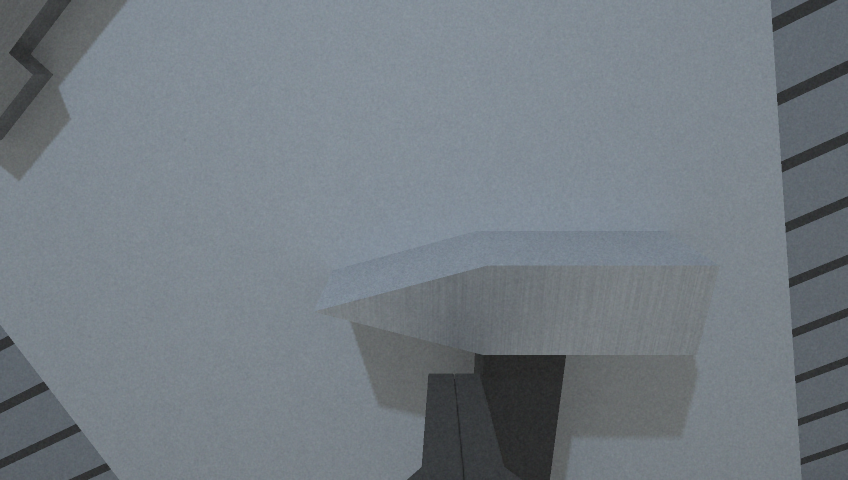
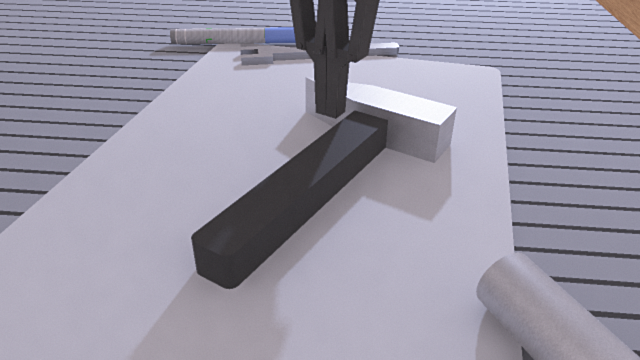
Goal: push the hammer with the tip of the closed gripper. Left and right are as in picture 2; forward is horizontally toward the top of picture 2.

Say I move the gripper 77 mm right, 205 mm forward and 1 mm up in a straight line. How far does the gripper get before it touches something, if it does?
About 12 mm
